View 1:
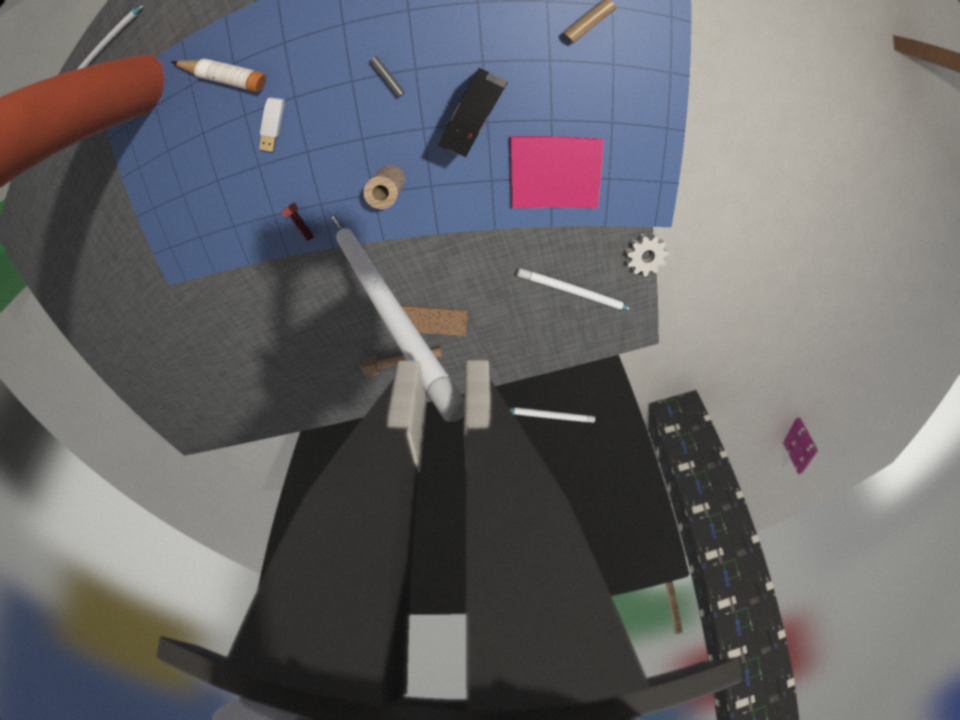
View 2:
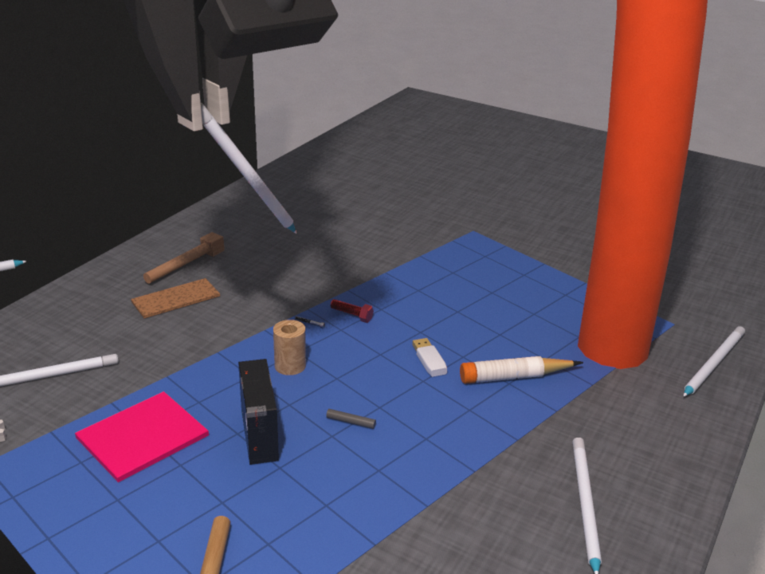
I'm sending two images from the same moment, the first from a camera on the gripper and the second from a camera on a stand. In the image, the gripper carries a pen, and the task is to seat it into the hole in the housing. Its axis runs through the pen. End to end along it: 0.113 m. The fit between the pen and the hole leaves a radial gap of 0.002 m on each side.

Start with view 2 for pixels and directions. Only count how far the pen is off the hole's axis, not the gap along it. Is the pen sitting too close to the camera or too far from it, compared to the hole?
Too close
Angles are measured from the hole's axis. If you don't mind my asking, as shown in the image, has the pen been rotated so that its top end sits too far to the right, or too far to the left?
Its top end sits 30° too far to the left.
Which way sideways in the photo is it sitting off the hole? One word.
right
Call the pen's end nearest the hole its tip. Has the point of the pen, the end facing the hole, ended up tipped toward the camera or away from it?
Away from it
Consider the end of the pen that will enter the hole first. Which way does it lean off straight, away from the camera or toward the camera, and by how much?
Away from the camera, 12°
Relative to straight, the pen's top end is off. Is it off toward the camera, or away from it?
toward
